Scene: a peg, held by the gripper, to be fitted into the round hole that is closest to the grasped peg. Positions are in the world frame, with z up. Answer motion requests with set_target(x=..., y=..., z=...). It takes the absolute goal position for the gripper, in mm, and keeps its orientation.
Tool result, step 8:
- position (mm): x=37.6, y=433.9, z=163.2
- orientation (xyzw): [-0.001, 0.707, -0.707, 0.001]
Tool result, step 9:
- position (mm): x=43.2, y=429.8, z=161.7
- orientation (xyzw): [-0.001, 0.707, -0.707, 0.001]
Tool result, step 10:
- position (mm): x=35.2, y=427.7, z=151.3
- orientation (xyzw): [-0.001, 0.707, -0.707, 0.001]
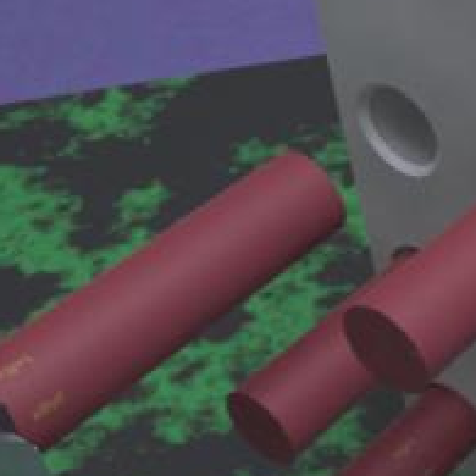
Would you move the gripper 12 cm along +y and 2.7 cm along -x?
set_target(x=8.2, y=547.7, z=151.3)
